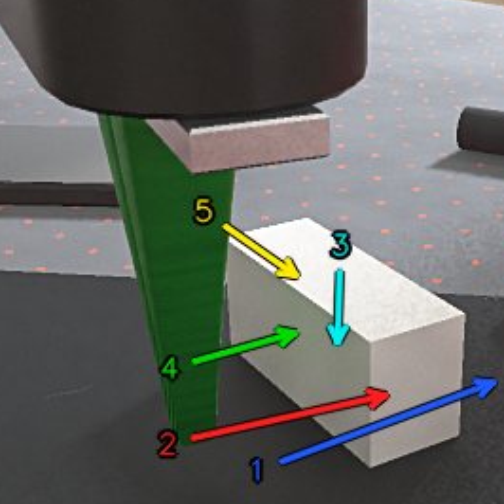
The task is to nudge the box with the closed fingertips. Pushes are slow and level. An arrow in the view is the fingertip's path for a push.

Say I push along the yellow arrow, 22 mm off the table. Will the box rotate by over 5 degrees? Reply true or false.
false
